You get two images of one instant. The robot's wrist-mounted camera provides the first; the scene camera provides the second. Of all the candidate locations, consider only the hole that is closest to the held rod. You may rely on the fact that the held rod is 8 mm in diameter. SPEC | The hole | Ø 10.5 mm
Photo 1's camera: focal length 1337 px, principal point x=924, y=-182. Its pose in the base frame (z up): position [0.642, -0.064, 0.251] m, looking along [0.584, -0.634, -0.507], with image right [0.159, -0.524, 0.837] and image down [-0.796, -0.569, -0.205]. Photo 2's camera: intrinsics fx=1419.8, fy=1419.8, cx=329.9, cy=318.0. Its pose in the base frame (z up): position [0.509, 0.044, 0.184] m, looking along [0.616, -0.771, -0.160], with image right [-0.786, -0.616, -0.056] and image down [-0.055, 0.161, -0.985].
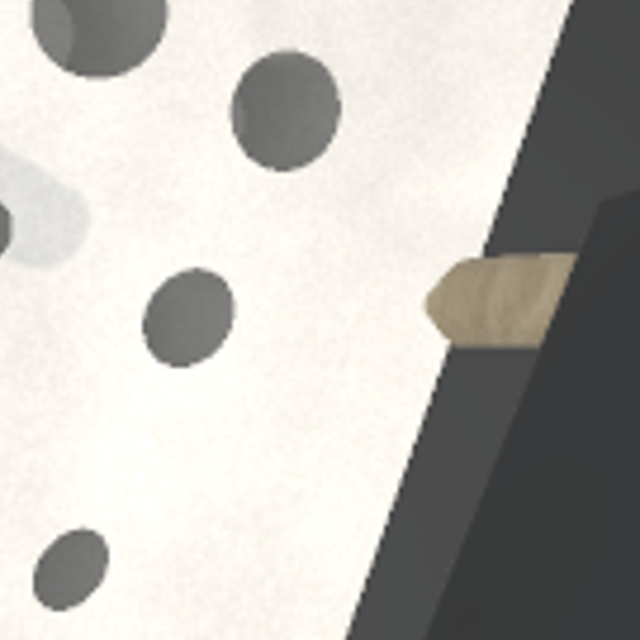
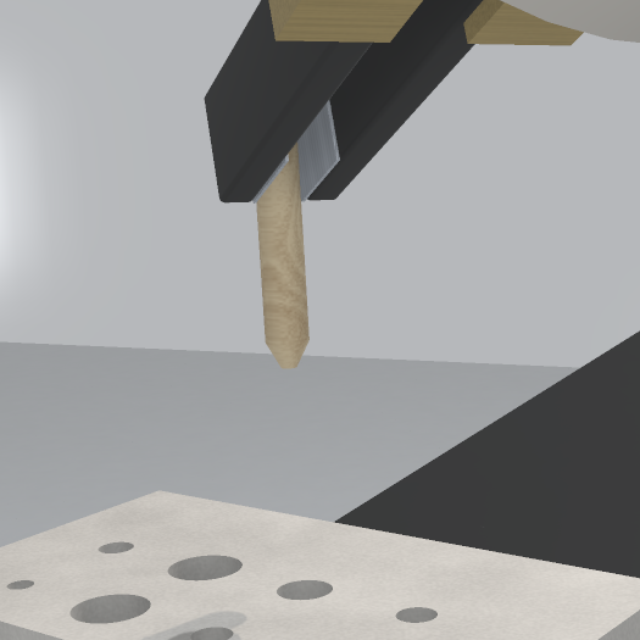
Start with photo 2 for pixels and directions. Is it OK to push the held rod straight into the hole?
Yes. It's lined up and straight, so push it straight in.
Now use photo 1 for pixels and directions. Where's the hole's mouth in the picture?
x=190, y=317
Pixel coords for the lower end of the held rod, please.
x=436, y=303
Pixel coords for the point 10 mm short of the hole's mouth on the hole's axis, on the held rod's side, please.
x=241, y=315
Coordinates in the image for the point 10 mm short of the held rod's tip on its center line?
x=506, y=301
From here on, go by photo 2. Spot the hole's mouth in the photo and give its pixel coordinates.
x=304, y=589
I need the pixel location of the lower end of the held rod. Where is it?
x=289, y=367
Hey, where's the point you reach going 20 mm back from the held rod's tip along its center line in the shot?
x=282, y=258
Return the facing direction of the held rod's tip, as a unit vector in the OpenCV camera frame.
[0.06, 0.99, 0.16]
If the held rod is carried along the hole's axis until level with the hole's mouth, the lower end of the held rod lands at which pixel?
x=302, y=588
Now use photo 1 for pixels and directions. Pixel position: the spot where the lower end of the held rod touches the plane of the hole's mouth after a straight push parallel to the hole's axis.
x=196, y=311
